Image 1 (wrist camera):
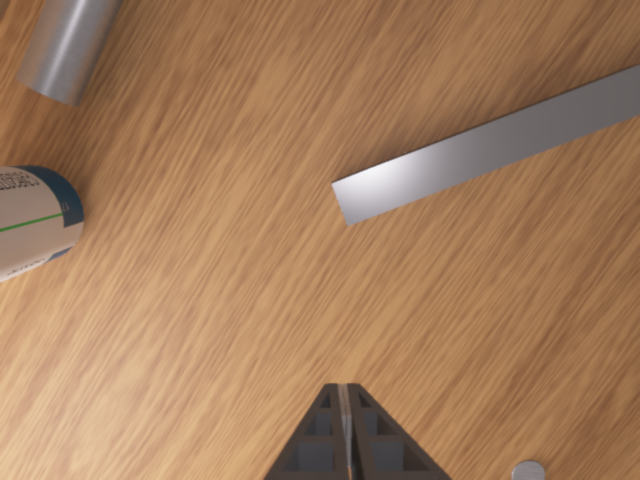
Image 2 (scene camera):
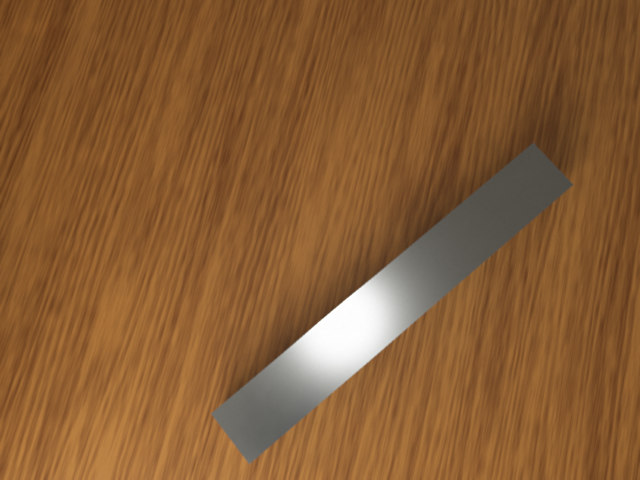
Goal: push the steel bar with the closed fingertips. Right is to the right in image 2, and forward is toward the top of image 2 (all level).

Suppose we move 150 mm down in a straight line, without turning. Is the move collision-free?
Yes
